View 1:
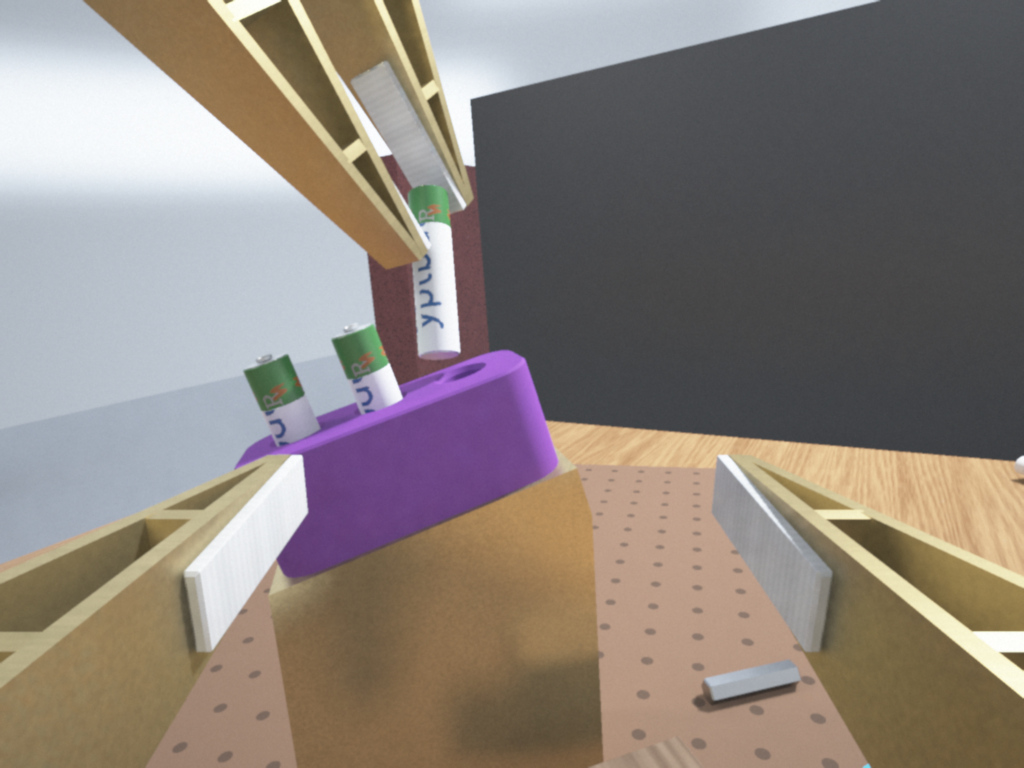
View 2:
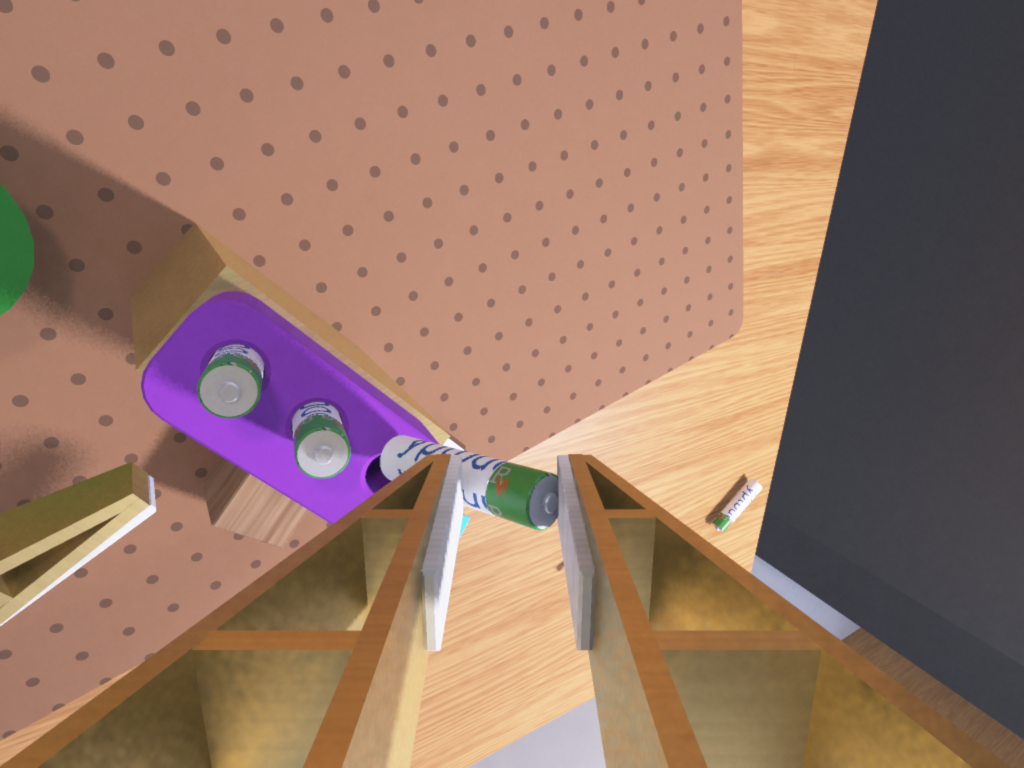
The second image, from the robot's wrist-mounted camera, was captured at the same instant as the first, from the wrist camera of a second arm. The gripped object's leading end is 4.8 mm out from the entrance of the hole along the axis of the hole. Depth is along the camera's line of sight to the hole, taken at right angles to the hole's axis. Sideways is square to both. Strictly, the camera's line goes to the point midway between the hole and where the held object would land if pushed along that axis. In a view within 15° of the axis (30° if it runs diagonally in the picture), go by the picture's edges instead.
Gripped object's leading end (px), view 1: x=439, y=355
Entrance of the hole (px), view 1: x=460, y=372
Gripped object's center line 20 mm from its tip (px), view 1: x=434, y=280
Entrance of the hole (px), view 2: x=389, y=476
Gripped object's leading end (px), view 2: x=398, y=457
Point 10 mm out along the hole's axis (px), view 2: x=397, y=492
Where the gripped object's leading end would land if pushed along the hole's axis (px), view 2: x=394, y=451
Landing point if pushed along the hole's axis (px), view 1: x=445, y=373
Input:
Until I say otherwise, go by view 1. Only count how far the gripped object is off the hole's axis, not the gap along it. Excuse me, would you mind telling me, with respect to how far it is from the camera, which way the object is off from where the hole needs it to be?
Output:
Too far from the camera
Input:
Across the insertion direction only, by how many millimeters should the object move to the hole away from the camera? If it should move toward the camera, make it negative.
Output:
-5.4 mm
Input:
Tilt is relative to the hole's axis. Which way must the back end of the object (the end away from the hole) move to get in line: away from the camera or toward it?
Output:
Toward it
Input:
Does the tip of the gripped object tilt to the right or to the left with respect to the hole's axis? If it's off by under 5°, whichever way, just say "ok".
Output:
Left
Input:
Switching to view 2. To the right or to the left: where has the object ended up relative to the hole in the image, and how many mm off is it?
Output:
To the right, 3.8 mm
